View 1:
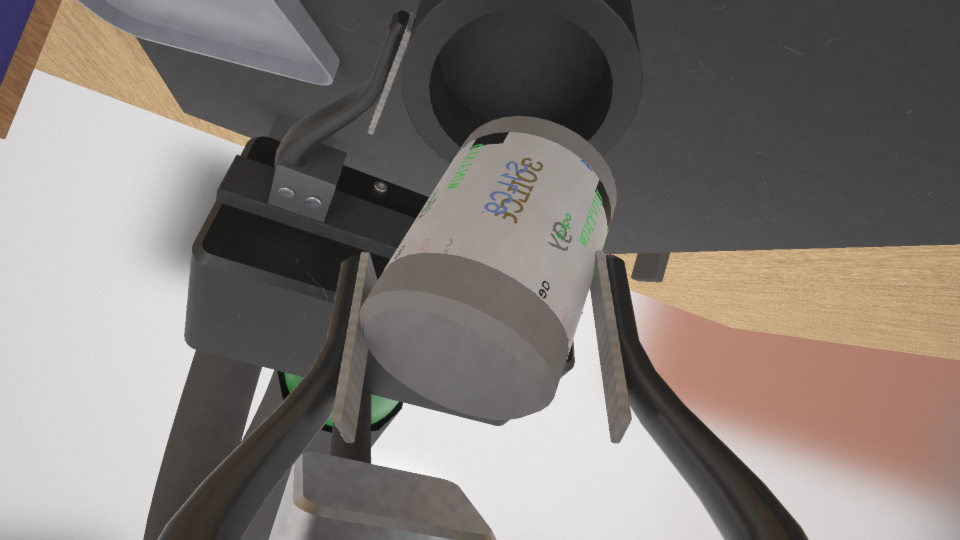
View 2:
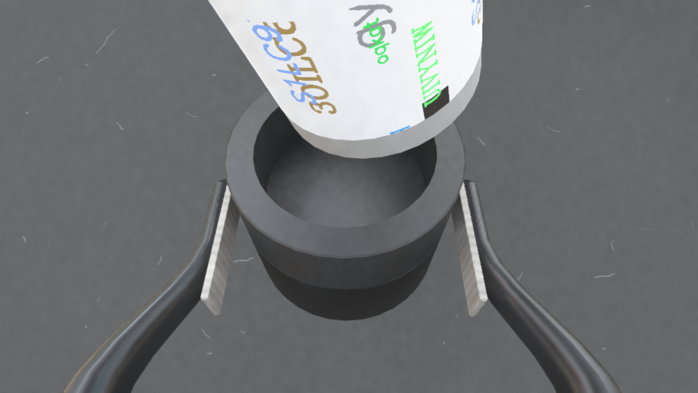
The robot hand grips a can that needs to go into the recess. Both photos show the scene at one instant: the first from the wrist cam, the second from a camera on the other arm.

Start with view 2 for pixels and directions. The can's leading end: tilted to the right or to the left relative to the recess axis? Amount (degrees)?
Right, 15 degrees
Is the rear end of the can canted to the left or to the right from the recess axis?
Left
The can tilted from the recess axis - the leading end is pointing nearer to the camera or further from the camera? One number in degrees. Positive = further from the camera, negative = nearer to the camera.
6
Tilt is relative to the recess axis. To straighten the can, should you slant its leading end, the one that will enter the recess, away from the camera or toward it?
toward
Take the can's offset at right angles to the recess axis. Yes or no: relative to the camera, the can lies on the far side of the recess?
No
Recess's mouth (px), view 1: (519, 97)
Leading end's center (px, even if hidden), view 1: (536, 181)
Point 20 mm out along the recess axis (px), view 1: (516, 155)
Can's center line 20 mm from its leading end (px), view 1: (506, 246)
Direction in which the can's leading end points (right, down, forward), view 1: [0.36, -0.73, 0.58]
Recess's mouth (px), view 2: (345, 146)
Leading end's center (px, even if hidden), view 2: (379, 80)
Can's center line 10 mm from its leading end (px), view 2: (366, 38)
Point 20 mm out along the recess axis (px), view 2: (343, 78)
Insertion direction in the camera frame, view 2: [0.01, 0.54, 0.84]
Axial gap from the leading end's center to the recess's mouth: 21.9 mm
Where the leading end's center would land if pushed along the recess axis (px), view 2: (373, 156)
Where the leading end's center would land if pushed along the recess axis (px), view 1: (538, 117)
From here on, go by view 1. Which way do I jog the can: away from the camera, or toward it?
toward
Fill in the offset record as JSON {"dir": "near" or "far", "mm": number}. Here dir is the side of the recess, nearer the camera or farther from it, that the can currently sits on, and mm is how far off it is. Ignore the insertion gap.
{"dir": "far", "mm": 5.4}
